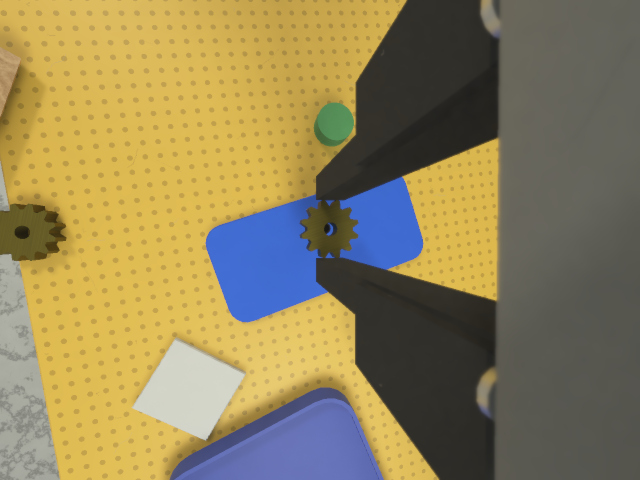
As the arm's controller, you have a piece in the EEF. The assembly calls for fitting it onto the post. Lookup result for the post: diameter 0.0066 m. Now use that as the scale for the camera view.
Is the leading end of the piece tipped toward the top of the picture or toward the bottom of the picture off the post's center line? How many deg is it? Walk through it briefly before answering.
Leading end at (326, 229)
10 mm back along its center line: (331, 229)
If it were straight, that would be at (331, 229)
The difference has a component of 0.1 px toward the bottom of the picture
At about 2.0 px/mm, that's 0.1 / 2.0 = 0.0 mm
Its back end leans asin(0.0 / 10) = 0° that way
Answer: 0°
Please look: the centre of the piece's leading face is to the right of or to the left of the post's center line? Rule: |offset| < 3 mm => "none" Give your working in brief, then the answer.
Leading end at (326, 229), post at (325, 228)
Gap along the axis ≈ 6.3 mm
Pushed straight on, it lands at (324, 229)
Its miss has a component of 1.0 px to the left
Scale that way ≈ 1.76 px/mm
Offset = 1.0 / 1.76 = 0.6 mm
Answer: none
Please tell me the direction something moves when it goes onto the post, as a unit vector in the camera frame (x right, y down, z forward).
[-0.19, -0.02, 0.98]
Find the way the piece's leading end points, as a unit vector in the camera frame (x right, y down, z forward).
[-0.19, -0.02, 0.98]
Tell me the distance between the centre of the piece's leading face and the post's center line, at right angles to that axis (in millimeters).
1.0 mm
